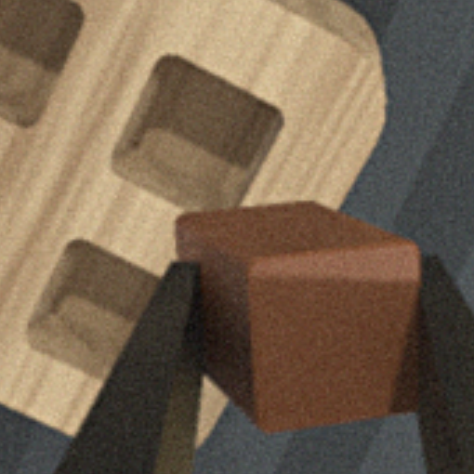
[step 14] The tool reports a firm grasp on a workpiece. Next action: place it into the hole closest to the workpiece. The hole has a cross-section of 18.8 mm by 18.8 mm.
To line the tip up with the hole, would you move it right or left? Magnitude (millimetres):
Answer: 10 mm left
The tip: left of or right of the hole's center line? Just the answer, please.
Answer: right
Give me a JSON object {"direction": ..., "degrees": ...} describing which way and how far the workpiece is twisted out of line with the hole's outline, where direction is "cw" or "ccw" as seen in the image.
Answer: {"direction": "ccw", "degrees": 29}
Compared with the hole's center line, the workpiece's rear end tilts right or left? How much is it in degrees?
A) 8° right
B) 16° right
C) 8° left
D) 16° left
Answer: B
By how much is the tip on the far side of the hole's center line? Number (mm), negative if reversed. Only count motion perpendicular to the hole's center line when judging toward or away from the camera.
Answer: 2
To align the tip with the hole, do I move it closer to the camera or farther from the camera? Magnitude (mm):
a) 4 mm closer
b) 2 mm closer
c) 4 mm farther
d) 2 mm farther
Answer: b
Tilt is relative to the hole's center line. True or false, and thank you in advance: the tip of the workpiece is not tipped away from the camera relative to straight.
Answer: False
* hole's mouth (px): [195, 141]
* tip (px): [251, 280]
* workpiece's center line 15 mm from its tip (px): [292, 307]
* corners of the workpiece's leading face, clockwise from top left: [172, 213], [319, 198], [325, 344], [183, 362]
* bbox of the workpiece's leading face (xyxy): [172, 198, 325, 362]
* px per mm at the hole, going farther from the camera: 7.2
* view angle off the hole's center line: 17°
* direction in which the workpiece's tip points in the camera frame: [-0.29, -0.24, 0.93]
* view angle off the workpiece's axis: 19°
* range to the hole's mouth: 20.3 cm
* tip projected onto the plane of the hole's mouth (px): [264, 168]
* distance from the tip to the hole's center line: 10 mm
